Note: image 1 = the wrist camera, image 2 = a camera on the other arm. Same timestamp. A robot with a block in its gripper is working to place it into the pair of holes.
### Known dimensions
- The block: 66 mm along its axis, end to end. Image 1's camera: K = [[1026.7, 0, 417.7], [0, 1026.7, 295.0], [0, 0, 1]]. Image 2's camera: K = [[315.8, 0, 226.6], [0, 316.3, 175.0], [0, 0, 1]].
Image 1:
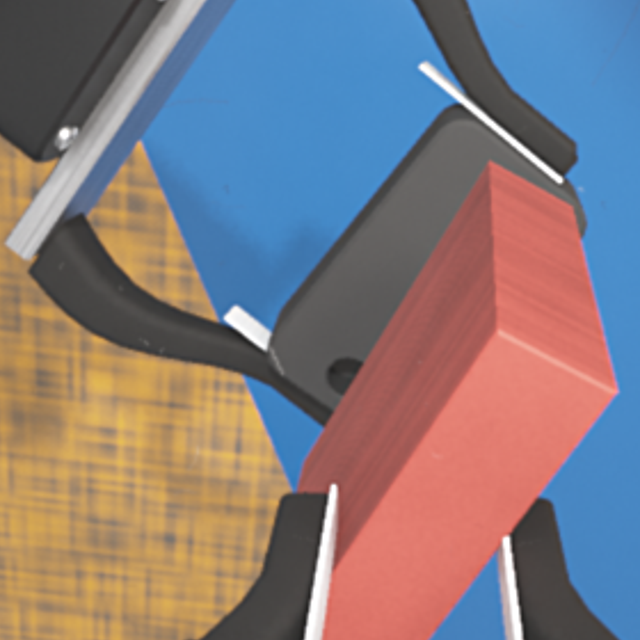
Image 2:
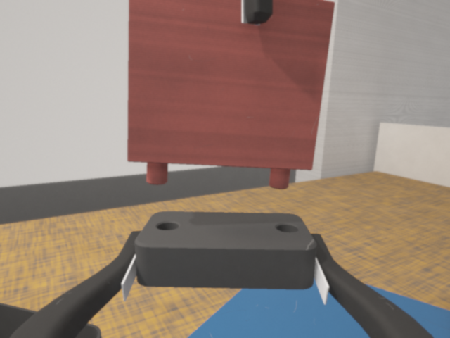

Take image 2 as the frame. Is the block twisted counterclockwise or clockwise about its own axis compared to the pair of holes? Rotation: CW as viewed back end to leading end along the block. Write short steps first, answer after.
Across its leading end, its midline runs from (146,182) to (287,187)
Matched to the pair of holes, that would run from (148,179) to (290,190)
So it's rolled about 9° counterclockwise
=> counterclockwise

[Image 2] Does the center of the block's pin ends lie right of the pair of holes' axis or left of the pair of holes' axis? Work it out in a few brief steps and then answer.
Leading end at (219,185), pair of holes at (227,226)
Gap along the axis ≈ 16.6 mm
Pushed straight in, it lands at (219,226)
Its miss has a component of 8.4 px left
Scale that way ≈ 2.55 px/mm
Offset = 8.4 / 2.55 = 3.3 mm
=> left

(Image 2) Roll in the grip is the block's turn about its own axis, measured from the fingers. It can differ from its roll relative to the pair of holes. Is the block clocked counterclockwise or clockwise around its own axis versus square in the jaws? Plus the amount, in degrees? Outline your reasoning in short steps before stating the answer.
Across its leading end, its midline runs from (146,182) to (287,187)
Square in the fingers, that would run from (153,192) to (270,179)
So it's rolled about 28° clockwise
=> clockwise, 28 degrees

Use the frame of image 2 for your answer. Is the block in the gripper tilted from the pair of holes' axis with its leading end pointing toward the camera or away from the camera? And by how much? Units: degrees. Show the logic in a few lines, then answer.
If it were straight, the block would be seen about 75° from end-on
It's seen about 76° from end-on
Its back end leans 76 - 75 = 1° away from the camera, so its leading end points toward the camera
=> toward, 1 degree
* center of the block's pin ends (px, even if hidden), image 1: (430,318)
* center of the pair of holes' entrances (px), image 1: (420,294)
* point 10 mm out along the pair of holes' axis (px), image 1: (418,315)
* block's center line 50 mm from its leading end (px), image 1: (417,488)
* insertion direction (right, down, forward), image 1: [0.02, -0.38, 0.92]
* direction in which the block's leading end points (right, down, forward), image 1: [0.05, -0.44, 0.90]
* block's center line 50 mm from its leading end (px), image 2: (229,45)
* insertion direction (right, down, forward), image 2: [-0.02, 0.97, 0.23]
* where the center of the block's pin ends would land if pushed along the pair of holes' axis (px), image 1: (432,283)

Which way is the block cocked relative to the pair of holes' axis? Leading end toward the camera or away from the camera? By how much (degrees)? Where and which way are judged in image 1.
toward, 3 degrees

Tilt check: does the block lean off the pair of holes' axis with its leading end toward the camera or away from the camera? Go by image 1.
toward
